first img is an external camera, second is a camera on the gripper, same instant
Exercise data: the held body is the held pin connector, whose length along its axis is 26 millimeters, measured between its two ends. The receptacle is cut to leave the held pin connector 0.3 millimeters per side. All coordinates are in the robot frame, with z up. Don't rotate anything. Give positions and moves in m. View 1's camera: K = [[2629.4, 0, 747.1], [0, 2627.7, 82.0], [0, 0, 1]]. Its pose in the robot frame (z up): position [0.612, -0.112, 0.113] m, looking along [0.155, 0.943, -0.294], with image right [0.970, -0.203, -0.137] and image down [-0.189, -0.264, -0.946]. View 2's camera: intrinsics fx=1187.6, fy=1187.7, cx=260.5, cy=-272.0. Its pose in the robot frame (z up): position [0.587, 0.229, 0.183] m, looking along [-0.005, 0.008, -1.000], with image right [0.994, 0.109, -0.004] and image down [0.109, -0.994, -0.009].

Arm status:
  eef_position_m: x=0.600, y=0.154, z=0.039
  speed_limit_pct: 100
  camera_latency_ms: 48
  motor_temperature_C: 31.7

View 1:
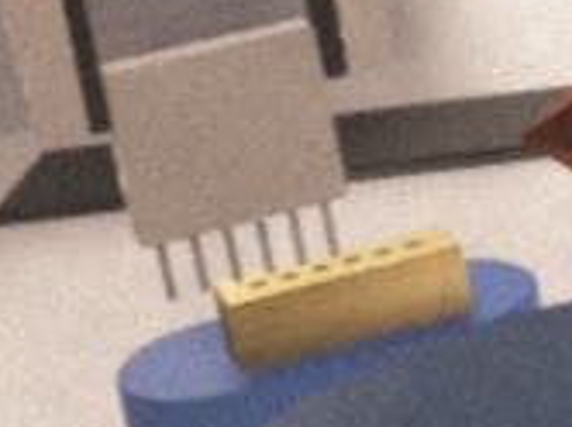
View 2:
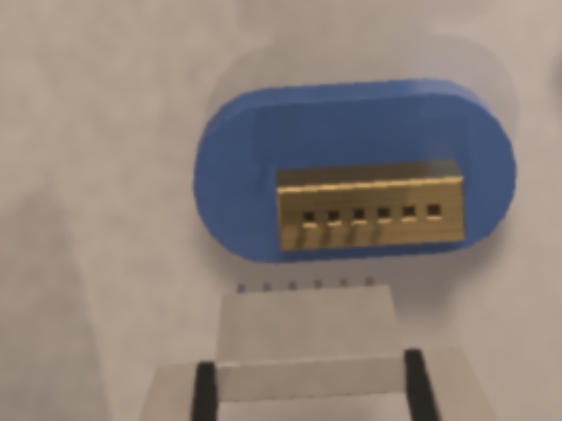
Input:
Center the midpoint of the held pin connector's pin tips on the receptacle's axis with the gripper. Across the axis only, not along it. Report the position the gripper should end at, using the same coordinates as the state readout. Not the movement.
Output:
x=0.609, y=0.163, z=0.039
